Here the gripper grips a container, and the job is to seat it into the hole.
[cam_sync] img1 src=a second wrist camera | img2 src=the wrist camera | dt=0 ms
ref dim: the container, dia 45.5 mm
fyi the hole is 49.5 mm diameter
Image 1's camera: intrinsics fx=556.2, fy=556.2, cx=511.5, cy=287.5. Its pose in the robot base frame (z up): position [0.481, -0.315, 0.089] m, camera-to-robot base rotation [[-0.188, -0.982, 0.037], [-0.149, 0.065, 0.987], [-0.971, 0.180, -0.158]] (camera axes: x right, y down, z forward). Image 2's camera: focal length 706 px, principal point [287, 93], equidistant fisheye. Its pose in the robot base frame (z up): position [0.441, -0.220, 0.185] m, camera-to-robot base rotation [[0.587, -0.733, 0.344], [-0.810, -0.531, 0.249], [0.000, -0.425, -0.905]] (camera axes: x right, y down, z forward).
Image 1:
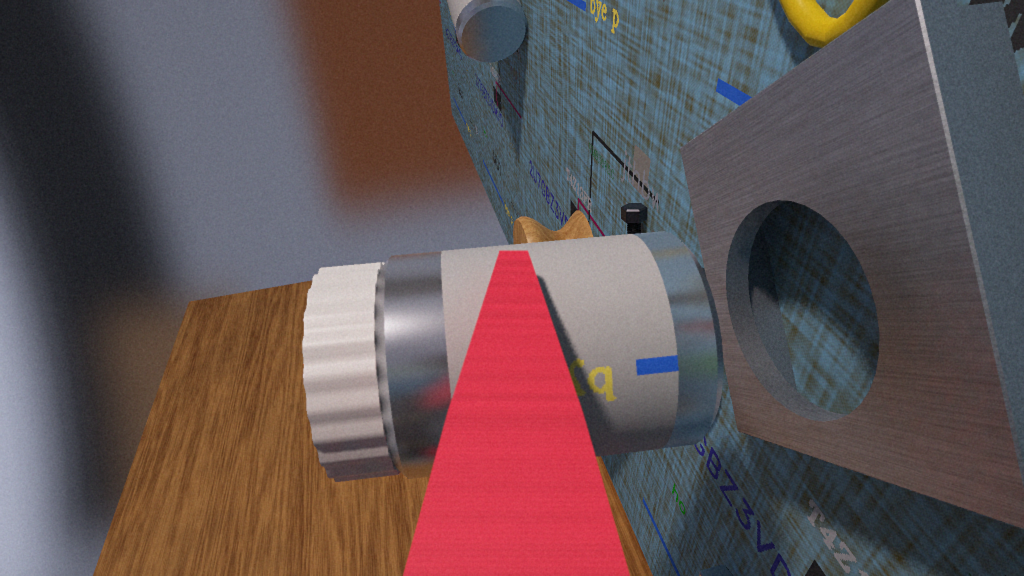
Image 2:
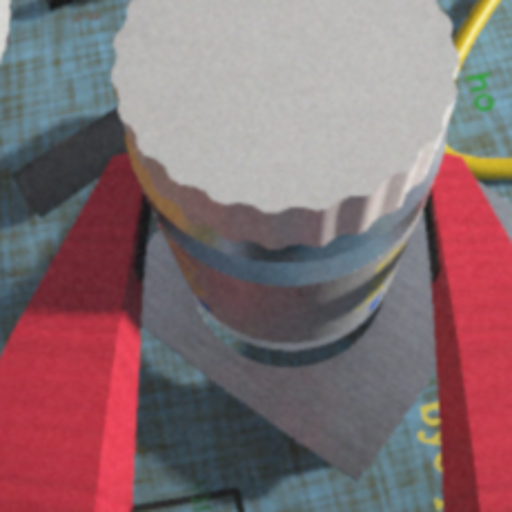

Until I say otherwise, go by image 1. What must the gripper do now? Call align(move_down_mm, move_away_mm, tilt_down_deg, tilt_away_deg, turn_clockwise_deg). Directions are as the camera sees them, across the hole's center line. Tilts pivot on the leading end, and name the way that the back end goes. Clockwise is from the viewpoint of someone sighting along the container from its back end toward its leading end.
align(-0.5, 0.0, 6, -4, 0)
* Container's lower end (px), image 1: [678, 335]
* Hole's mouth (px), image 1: [788, 310]
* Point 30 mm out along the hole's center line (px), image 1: [663, 336]
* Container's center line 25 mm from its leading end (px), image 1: [564, 347]
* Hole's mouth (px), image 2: [289, 269]
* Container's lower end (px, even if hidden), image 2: [288, 248]
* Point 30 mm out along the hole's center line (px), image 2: [289, 242]
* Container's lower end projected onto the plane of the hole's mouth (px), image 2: [288, 271]
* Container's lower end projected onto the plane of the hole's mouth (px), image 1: [788, 312]
